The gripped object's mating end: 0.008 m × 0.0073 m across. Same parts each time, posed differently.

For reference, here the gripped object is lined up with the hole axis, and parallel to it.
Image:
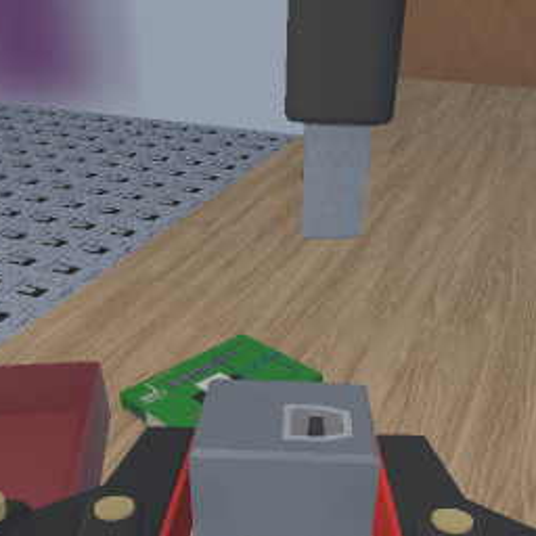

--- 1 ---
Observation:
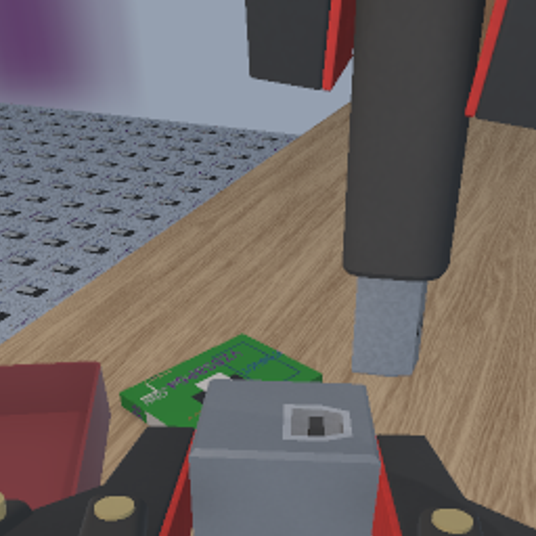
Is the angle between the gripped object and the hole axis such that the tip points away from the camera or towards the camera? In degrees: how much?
Towards, 3°
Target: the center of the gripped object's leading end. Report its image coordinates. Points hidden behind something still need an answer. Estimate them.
(386, 365)
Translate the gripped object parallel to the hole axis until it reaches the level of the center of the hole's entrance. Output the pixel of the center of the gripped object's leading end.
(375, 446)

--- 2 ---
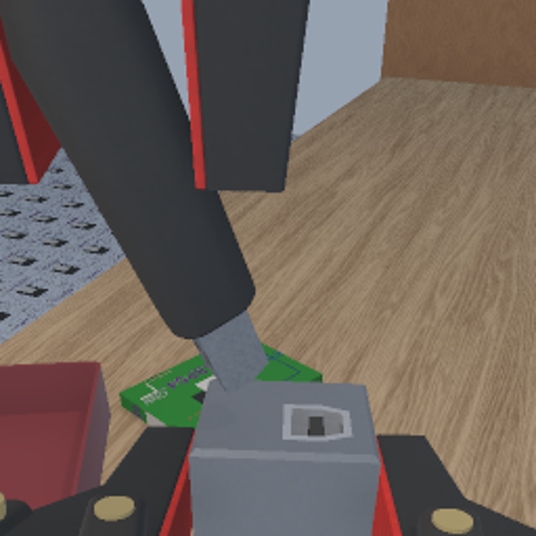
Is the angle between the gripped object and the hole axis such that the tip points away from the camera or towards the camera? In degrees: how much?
Away, 23°
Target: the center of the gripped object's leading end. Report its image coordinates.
(238, 366)
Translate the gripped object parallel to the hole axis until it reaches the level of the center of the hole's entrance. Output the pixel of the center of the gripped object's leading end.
(239, 415)

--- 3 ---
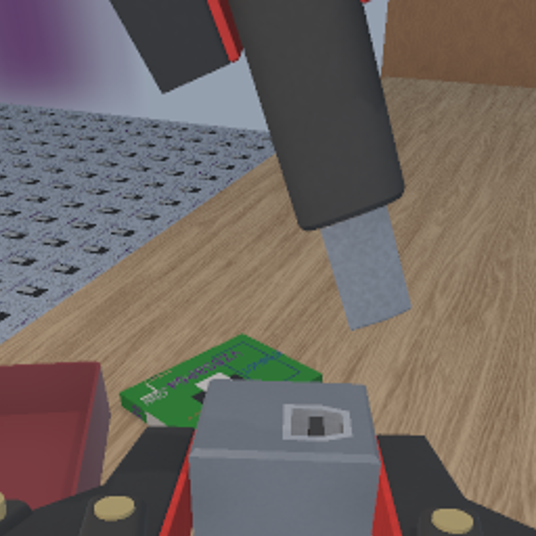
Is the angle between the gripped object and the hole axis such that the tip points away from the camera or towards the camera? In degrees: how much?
Towards, 2°
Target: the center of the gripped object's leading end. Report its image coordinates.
(379, 312)
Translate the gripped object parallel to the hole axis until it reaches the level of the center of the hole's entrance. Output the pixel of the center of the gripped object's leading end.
(363, 451)

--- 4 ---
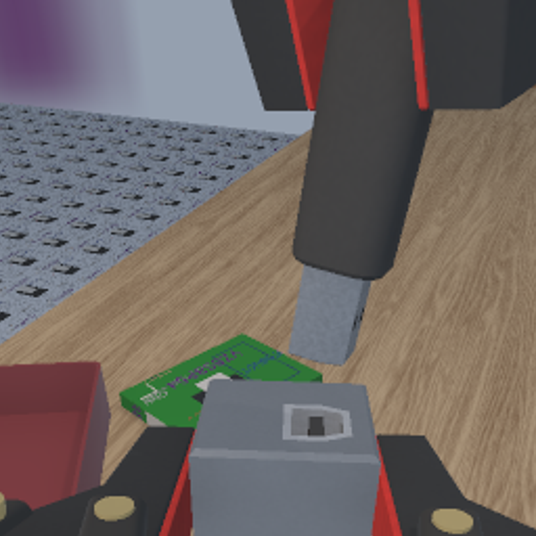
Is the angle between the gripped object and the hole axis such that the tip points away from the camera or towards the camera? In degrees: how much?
Away, 1°
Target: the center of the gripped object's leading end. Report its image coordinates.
(322, 351)
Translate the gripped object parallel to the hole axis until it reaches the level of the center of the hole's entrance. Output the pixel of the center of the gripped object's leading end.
(317, 428)

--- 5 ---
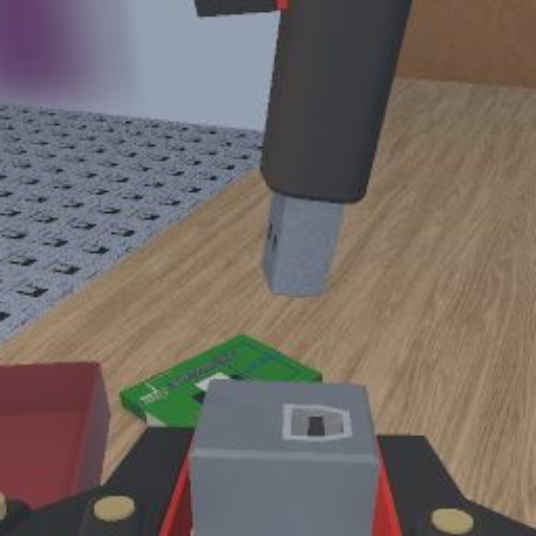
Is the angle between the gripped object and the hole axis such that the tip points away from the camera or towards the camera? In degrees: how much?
Away, 6°
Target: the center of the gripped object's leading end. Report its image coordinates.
(293, 283)
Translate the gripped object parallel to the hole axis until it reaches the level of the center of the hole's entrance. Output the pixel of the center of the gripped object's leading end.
(287, 421)

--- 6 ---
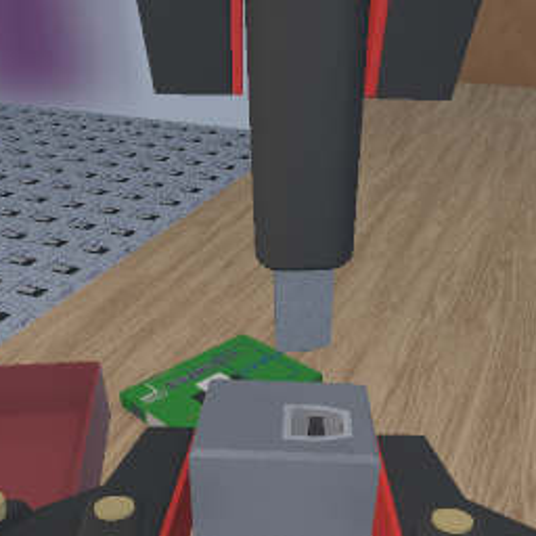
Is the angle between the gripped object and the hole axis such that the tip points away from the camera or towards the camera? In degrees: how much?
Away, 10°
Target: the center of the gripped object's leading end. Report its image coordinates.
(302, 336)
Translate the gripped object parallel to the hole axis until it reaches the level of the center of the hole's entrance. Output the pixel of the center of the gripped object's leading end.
(298, 418)
